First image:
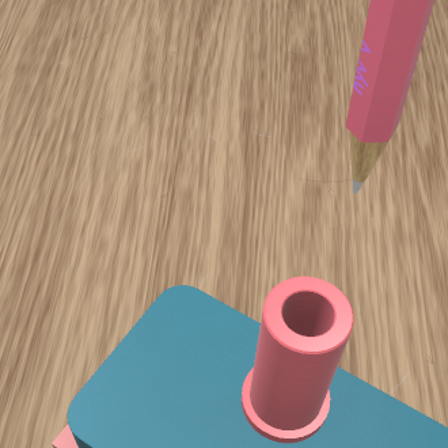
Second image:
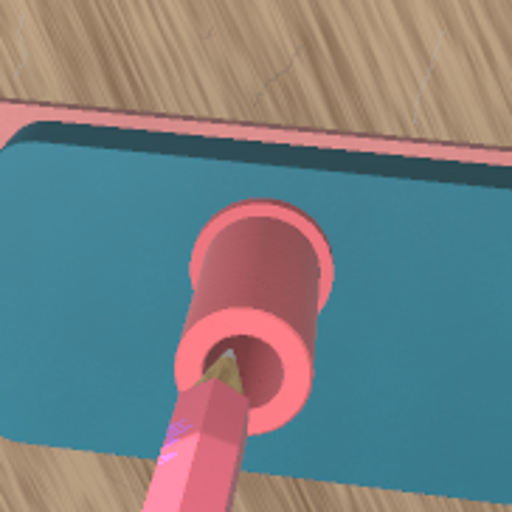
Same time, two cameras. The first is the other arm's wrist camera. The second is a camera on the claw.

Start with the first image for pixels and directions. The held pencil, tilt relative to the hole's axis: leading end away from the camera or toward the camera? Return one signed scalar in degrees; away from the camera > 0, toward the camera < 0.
1
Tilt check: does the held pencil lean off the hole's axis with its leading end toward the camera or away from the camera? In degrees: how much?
1° away
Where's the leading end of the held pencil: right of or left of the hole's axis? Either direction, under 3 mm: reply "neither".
neither
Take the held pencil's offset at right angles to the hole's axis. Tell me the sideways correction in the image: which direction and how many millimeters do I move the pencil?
Left, 2.2 mm
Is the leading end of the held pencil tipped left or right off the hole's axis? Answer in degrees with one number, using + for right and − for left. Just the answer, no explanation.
2
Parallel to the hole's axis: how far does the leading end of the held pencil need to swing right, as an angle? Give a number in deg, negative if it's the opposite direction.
-2
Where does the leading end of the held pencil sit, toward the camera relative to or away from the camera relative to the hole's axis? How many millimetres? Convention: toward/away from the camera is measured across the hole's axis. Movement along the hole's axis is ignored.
12.7 mm away
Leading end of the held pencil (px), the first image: (355, 192)
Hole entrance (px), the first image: (308, 312)
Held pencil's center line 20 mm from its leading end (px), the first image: (376, 107)
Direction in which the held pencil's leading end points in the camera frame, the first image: [0.01, 0.56, 0.83]
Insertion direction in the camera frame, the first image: [-0.03, 0.57, 0.82]
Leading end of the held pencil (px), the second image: (229, 352)
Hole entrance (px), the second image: (243, 373)
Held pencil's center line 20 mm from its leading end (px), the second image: (209, 430)
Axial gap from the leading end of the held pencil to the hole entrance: 23.9 mm
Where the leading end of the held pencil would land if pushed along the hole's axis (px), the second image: (244, 282)
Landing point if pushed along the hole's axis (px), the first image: (332, 267)
